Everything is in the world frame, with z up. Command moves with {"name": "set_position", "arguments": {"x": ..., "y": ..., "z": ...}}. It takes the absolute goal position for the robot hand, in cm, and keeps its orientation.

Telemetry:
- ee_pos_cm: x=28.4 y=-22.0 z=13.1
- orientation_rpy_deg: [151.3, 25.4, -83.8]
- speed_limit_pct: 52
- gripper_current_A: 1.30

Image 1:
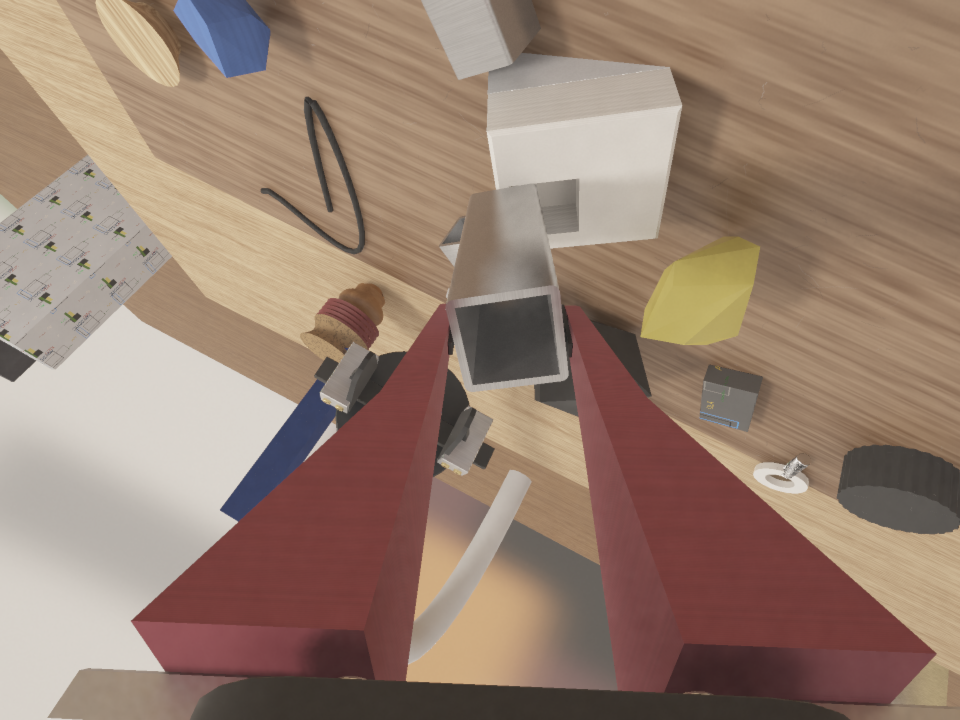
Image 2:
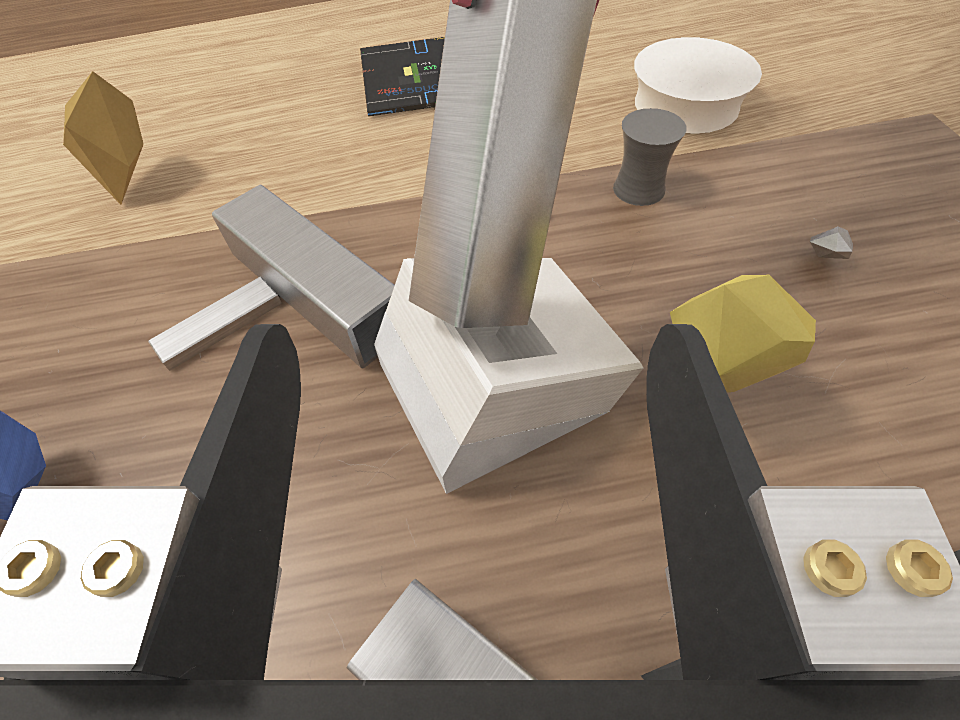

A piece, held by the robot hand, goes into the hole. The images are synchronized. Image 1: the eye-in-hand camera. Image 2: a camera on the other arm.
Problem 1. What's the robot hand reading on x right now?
28.4 cm
